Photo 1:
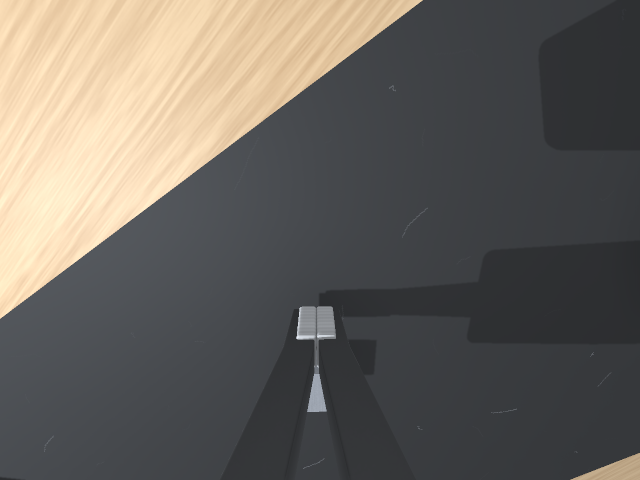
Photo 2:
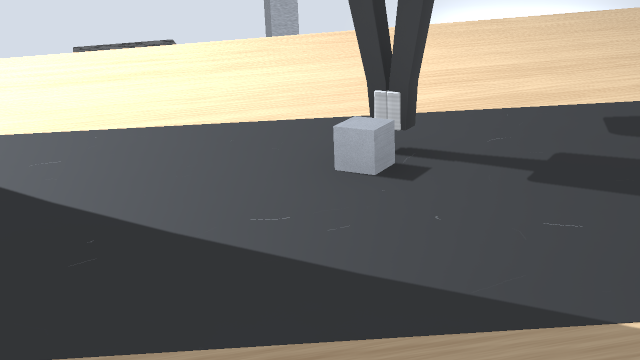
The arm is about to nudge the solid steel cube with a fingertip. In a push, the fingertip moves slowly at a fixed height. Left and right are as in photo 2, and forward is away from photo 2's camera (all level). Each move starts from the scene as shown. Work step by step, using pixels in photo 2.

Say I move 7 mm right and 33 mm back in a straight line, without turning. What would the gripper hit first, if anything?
Path of the gripper's tip: (393, 126) to (411, 141)
Height above the table: 14 mm to 14 mm
After 20 mm, a finger hits the solid steel cube at (386, 136).
Answer: The solid steel cube

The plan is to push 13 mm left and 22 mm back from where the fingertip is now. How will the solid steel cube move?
Center of mass: (364, 144)
Path: (393, 126) to (372, 137)
The line of the push goes through the center of mass.
That leaves almost no lever to turn it.
Answer: It slides along with almost no turn.

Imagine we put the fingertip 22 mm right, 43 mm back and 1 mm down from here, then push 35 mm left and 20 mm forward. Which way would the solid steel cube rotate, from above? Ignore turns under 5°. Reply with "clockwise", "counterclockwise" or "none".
Center of mass: (364, 144)
Path: (443, 148) to (372, 140)
Looking along the push, its line passes 7 mm right of the center of mass.
Pushing on the right turns it counterclockwise.
Answer: counterclockwise

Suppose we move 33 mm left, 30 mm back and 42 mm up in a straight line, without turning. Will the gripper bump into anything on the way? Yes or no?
Path of the gripper's tip: (393, 126) to (330, 60)
Height above the table: 14 mm to 56 mm
Nothing is in the way.
Answer: No

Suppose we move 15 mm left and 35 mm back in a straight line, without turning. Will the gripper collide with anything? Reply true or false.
Path of the gripper's tip: (393, 126) to (368, 144)
Height above the table: 14 mm to 14 mm
After 15 mm, a finger hits the solid steel cube at (379, 118).
Answer: true

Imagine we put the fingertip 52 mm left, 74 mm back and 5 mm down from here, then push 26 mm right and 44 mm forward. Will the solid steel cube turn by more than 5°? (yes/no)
Center of mass: (364, 144)
Path: (293, 178) to (346, 150)
Looking along the push, its line passes 8 mm left of the center of mass.
Pushing on the left turns it clockwise.
Answer: yes
